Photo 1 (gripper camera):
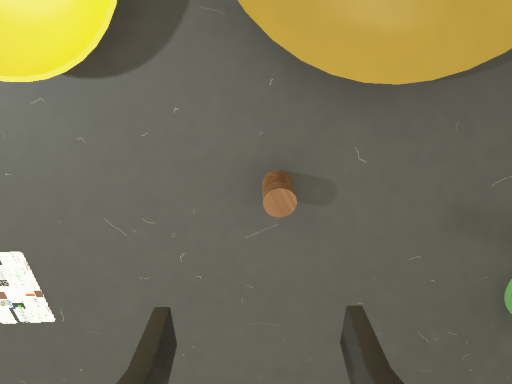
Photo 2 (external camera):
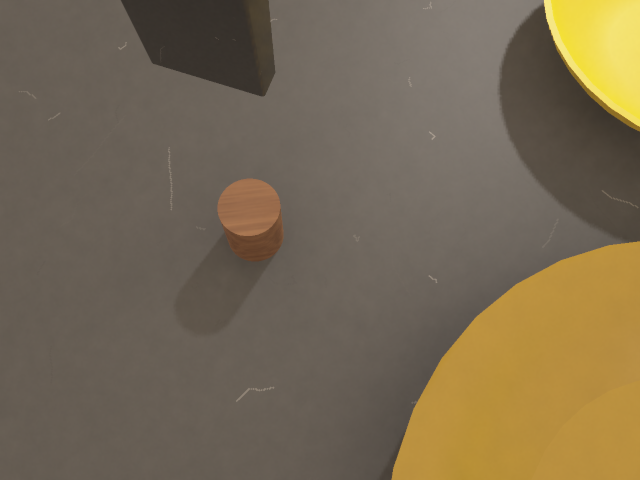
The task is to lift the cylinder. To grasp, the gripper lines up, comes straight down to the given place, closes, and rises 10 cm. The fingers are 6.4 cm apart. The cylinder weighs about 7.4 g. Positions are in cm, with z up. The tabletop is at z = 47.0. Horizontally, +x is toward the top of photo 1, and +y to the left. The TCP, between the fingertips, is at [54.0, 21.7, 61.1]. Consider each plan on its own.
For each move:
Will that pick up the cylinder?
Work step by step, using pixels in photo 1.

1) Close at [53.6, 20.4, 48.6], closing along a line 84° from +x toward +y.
Open fingertips: [230, 179] and [319, 187]
Their height above the table: 1.6 cm
Way in: clear.
The fingers overlap it by 1.4 cm from their tips.
Width at the pads: 2.2 cm
Once gripped, the pads press on it head-on.
Weight: about 7.4 g
Center of mass: [278, 192], 0.5 cm horizontally from the middle of where it's gripped
The pads can hold that.
Answer: Yes.

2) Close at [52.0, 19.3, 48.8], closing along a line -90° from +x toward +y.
Open fingertips: [245, 204] and [333, 204]
Their height above the table: 1.8 cm
Way in: clear.
The fingers overlap it by 1.2 cm from their tips.
Width at the pads: 2.2 cm
Once gripped, the pads press on it head-on.
Weight: about 7.4 g
Center of mass: [278, 192], 0.5 cm horizontally from the middle of where it's gripped
The pads can hold that.
Answer: Yes.

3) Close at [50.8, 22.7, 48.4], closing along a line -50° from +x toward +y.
Open fingertips: [212, 238] and [277, 192]
Their height above the table: 1.4 cm
Way in: a finger hits the cylinder at [268, 191].
Answer: No.

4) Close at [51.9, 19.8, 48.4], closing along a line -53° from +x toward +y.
Open fingertips: [248, 224] and [319, 179]
Their height above the table: 1.4 cm
Way in: clear.
The fingers overlap it by 1.5 cm from their tips.
Width at the pads: 2.2 cm
Once gripped, the pads press on it head-on.
Weight: about 7.4 g
Center of mass: [278, 192], 0.6 cm horizontally from the middle of where it's gripped
The pads can hold that.
Answer: Yes.

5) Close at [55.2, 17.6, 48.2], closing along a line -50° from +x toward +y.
Open fingertips: [279, 187] and [355, 132]
Their height above the table: 1.2 cm
Way in: a finger hits the cylinder at [266, 194].
Answer: No.
